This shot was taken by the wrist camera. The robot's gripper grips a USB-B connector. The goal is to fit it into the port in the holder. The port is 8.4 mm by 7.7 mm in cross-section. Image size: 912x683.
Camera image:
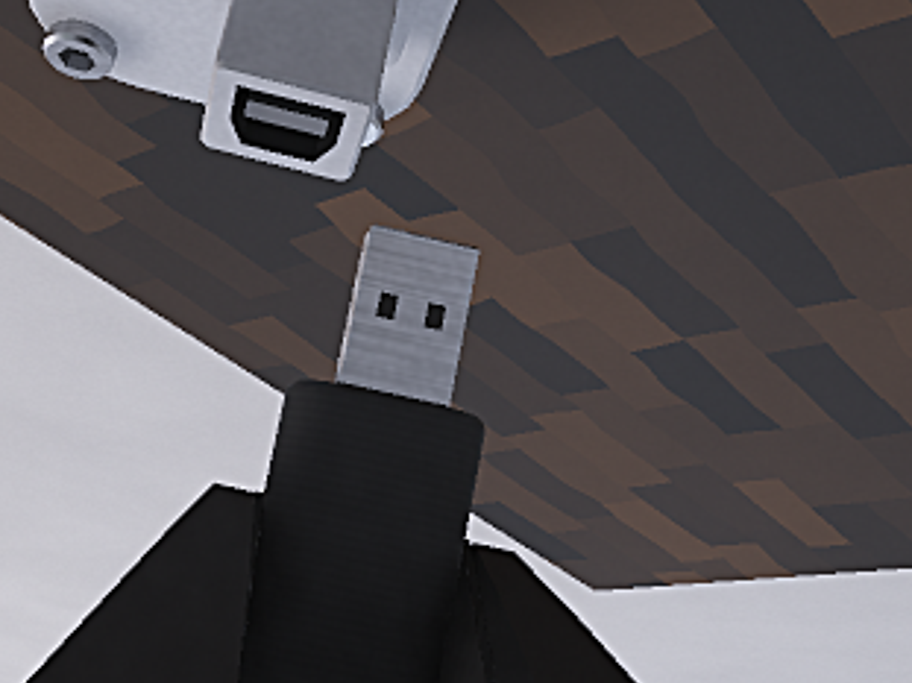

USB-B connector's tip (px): (418,245)
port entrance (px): (284,127)
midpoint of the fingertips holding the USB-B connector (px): (346,577)
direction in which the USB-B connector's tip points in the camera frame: [0.20, -0.96, 0.18]
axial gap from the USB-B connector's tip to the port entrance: 7.5 mm
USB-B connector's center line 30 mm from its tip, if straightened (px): (347,638)
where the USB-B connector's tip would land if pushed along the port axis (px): (433,162)

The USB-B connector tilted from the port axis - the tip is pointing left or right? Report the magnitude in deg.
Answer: 0°

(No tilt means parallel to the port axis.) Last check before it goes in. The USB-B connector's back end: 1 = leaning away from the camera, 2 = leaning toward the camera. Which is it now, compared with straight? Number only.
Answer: 1

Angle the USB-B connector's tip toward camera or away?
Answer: away

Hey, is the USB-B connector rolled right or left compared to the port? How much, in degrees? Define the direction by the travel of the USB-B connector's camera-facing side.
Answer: left, 1°
